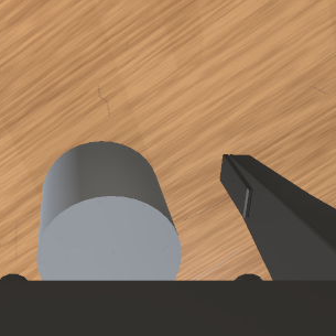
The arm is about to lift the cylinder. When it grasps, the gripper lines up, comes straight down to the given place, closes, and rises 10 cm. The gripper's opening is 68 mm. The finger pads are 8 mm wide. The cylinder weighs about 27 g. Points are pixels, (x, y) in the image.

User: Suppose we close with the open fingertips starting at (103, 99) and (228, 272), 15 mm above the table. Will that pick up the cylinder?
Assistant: No
